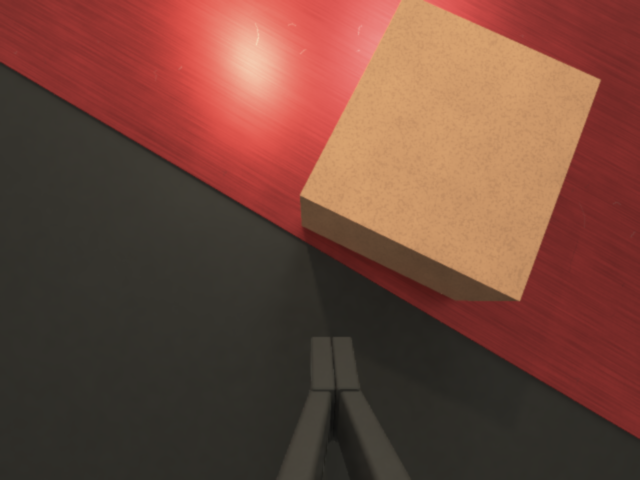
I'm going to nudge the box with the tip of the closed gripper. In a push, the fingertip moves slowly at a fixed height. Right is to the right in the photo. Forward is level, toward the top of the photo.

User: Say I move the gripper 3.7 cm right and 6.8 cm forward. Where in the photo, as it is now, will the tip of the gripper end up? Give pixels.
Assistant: [410, 203]

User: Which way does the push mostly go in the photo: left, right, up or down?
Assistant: up

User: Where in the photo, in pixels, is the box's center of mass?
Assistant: [433, 161]

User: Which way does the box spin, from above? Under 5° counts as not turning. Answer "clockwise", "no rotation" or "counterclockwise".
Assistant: no rotation

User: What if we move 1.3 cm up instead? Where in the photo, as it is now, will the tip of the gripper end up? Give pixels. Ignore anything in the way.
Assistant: [332, 368]

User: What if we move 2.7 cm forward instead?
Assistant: [329, 294]
